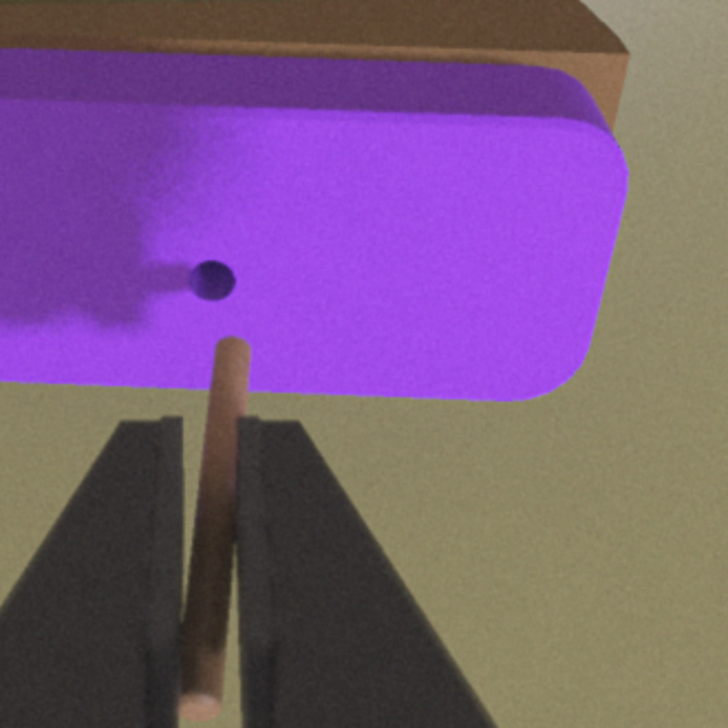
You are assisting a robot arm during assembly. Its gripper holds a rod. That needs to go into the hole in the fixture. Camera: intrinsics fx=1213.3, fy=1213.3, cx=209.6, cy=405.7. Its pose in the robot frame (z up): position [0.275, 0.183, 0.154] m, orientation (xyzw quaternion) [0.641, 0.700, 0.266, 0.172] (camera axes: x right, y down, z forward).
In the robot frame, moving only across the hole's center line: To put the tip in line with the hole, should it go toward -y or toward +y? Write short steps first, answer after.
Move to the right ≈ -2.9 mm, along [-0.07, 0.99, 0.14]
Move away from the viewer ≈ 0.1 mm, along [1.00, 0.08, 0.00]
y: -2.9 × 0.99 + 0.1 × 0.08 = -2.9 mm
So: -y
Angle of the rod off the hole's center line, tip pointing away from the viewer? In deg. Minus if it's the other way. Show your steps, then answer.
If it were straight, the rod would be seen about 34° from end-on
It's seen about 43° from end-on
Its back end leans 43 - 34 = 9° away from the viewer, so its tip points toward the viewer
So: -9
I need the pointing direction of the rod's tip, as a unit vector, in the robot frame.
[-0.18, 0.16, -0.97]
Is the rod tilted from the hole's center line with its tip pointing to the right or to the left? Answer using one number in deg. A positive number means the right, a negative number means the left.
2
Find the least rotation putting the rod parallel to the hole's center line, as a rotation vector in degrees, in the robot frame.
[-1, -10, -1]
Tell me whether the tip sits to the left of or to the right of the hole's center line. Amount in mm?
Right, 2.9 mm
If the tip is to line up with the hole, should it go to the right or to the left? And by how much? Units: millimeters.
Left, 2.9 mm
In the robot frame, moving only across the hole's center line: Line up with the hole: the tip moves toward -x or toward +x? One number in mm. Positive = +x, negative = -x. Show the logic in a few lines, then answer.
Move to the right ≈ -2.9 mm, along [-0.07, 0.99, 0.14]
Move away from the viewer ≈ 0.1 mm, along [1.00, 0.08, 0.00]
x: -2.9 × -0.07 + 0.1 × 1.0 = 0.3 mm
So: 0.3
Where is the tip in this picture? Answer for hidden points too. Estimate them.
(233,346)
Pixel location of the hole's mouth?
(212,281)
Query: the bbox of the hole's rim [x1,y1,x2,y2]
[188, 260, 235, 301]
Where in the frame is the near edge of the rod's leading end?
(234,336)
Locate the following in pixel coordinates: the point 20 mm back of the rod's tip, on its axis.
(219,486)
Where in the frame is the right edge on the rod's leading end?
(247,347)
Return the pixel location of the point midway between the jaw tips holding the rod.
(210,482)
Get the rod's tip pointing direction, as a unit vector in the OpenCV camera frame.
[0.08, -0.71, 0.69]
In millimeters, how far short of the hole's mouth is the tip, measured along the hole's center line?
13.8 mm
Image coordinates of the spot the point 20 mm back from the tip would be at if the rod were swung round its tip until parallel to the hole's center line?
(228,462)
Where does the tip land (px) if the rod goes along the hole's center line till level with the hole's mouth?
(236,281)
